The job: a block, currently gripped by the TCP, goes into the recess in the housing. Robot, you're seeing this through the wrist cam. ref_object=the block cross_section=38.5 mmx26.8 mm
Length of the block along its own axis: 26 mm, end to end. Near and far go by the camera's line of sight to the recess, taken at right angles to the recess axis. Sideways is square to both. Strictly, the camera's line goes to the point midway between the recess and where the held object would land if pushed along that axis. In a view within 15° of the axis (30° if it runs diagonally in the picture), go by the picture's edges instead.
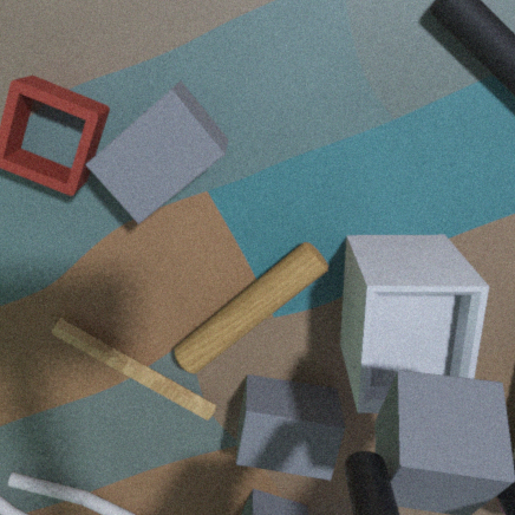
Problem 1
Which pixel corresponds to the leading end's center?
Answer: (432, 402)

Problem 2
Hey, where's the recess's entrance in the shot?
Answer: (419, 353)

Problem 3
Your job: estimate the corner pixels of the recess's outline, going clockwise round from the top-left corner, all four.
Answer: (379, 297), (473, 297), (457, 405), (370, 403)

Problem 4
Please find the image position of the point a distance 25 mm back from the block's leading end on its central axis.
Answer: (437, 488)

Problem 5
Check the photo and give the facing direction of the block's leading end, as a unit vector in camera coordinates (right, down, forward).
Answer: [0.18, -0.81, 0.56]

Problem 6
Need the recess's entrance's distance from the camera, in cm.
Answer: 20.4 cm

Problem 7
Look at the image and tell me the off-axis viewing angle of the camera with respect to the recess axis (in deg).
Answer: 34 deg

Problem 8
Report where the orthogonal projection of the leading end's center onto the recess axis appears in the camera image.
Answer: (434, 384)

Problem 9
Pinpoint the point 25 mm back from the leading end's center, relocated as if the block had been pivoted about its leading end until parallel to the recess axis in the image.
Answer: (458, 460)

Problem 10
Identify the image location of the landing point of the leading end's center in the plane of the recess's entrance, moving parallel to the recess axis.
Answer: (417, 369)

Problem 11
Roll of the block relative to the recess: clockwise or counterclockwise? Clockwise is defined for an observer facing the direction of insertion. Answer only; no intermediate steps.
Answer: clockwise

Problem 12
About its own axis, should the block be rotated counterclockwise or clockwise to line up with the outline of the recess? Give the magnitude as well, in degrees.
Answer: counterclockwise, 2 deg

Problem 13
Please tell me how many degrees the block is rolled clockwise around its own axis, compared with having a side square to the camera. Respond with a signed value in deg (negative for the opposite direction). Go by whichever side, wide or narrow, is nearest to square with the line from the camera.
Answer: 14

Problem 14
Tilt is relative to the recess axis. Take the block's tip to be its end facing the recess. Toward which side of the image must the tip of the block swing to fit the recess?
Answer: Left

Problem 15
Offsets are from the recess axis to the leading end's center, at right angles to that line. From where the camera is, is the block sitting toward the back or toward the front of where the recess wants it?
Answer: back

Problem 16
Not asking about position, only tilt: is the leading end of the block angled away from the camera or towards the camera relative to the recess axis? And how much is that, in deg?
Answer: towards, 27 deg

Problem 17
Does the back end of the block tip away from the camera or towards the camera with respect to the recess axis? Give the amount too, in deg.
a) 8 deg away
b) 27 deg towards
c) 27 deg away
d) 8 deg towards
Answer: c

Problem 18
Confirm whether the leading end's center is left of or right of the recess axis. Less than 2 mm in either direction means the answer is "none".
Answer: left
